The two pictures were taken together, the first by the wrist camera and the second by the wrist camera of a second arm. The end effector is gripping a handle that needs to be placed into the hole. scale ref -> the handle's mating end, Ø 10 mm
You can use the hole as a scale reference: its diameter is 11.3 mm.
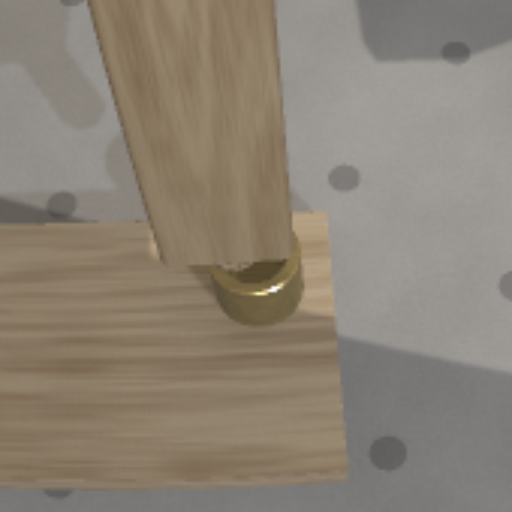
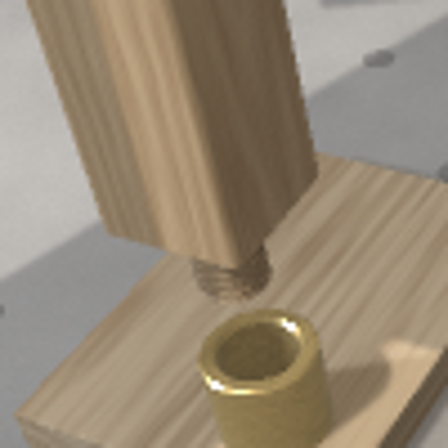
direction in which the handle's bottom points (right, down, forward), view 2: [0.06, 0.68, 0.73]
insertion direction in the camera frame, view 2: [0.06, 0.69, 0.73]
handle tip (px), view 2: (235, 280)
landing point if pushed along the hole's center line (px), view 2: (248, 329)
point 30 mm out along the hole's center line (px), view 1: (237, 159)

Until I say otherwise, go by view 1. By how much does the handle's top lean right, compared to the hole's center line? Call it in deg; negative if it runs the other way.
1

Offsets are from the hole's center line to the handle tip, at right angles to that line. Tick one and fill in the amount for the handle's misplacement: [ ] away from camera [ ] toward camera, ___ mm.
Toward camera, 2.9 mm

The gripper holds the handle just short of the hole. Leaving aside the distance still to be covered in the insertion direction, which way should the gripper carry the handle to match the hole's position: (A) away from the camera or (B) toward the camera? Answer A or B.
A
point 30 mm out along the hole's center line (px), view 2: (209, 166)
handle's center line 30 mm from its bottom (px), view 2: (182, 85)
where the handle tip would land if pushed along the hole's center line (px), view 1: (237, 269)
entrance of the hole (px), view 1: (253, 252)
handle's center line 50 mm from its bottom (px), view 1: (199, 54)
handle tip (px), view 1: (232, 245)
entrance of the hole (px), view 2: (258, 348)
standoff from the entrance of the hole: 8.9 mm
